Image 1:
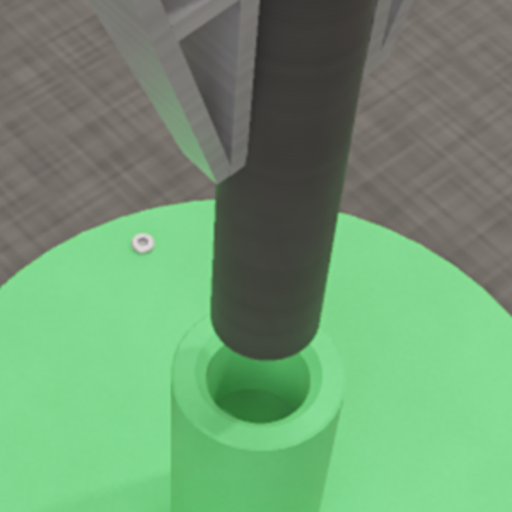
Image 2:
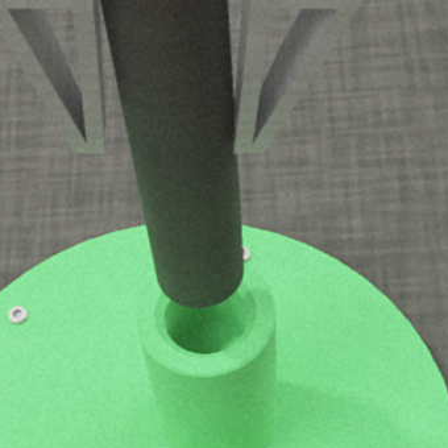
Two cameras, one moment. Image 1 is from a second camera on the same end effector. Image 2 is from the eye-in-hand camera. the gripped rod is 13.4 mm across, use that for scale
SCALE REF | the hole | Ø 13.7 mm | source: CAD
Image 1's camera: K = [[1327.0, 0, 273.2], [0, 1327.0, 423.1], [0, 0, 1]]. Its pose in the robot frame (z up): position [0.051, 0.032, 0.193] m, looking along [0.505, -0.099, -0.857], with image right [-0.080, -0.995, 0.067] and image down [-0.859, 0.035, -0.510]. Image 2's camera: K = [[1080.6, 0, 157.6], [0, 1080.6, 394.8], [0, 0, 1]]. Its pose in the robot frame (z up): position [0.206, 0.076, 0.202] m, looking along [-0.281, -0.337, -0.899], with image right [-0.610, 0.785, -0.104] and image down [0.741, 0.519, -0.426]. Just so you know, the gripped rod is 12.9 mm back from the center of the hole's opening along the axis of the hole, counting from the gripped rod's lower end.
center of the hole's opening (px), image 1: (258, 372)
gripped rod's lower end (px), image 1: (265, 314)
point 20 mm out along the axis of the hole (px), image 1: (268, 278)
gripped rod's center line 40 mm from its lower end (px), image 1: (292, 67)
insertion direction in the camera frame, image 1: [-0.07, 0.51, 0.86]
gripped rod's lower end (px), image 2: (199, 269)
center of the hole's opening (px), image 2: (205, 312)
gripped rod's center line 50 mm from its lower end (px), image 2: (167, 24)
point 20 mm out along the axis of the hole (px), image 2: (196, 243)
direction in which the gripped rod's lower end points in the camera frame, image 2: [0.10, 0.43, 0.90]
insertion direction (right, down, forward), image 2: [0.10, 0.43, 0.90]
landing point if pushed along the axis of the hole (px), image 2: (205, 312)
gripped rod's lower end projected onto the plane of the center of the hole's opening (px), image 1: (259, 373)
